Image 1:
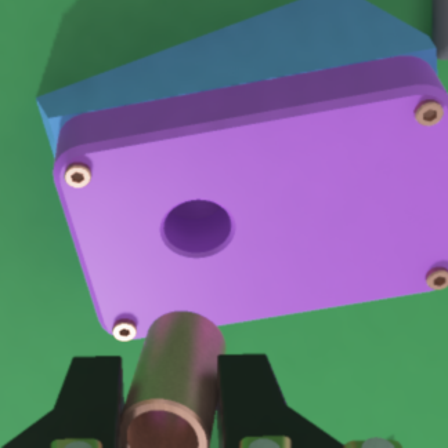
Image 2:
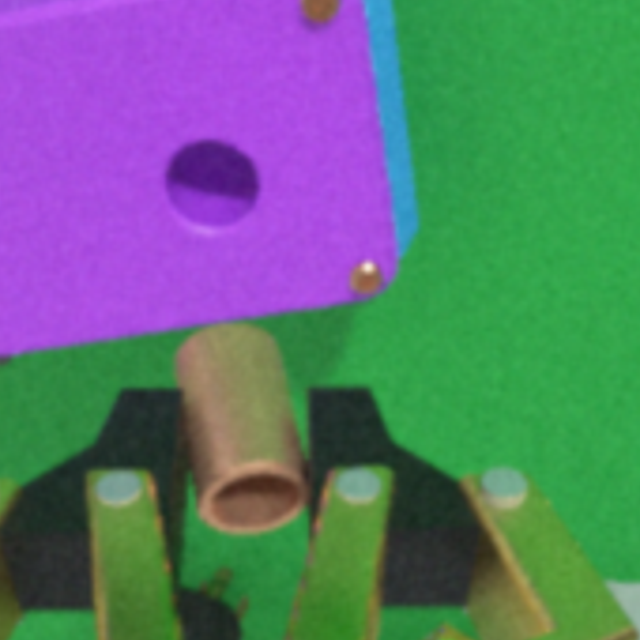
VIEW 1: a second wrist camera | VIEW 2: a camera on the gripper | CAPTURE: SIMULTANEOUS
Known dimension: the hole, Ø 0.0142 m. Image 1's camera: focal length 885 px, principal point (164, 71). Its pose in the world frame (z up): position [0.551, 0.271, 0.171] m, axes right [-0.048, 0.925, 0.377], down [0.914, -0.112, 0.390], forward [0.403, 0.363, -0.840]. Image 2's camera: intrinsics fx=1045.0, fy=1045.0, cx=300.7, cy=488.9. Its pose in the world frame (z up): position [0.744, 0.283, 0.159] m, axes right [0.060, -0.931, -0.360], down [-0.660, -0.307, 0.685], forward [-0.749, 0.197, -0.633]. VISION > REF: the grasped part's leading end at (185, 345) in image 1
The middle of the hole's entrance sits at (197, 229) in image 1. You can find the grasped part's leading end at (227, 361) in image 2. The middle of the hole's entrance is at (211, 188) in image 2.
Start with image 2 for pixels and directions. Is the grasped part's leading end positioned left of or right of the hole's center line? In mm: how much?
5 mm right

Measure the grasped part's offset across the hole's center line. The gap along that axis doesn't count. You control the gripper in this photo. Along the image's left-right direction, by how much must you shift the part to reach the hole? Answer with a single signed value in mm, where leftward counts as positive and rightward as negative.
+5 mm

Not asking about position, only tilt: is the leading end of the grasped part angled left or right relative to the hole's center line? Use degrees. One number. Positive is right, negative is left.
-12.6

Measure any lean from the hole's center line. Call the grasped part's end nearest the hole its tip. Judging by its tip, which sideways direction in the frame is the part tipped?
Left

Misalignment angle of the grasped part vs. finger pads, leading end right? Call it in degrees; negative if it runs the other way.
-10.0

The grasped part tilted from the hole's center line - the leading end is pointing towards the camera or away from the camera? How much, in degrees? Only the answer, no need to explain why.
8.6° towards

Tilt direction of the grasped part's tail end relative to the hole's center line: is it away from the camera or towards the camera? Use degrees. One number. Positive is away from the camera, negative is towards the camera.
+8.6

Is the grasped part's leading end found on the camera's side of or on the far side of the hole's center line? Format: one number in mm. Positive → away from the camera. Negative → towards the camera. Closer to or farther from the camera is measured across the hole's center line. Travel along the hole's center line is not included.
+4
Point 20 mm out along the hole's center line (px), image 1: (204, 297)
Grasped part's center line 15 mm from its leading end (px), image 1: (171, 405)
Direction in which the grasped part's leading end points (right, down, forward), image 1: [0.17, -0.32, 0.93]
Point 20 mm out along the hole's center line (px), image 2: (201, 257)
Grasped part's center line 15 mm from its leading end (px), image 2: (245, 451)
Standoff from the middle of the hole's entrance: 37 mm
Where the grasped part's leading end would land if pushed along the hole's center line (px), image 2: (241, 220)
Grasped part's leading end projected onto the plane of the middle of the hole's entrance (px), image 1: (177, 209)

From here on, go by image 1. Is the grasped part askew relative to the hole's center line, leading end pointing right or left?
Right

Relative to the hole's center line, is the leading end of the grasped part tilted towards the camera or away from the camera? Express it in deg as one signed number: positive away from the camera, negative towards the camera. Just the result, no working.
+11.1

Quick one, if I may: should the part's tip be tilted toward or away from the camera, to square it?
Toward
